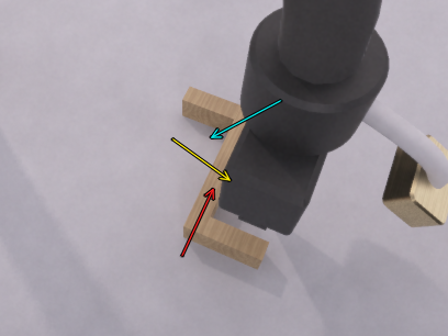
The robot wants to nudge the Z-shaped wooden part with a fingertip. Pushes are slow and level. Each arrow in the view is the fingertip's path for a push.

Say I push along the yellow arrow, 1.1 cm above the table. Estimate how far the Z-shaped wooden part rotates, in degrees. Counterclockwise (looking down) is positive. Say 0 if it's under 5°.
0
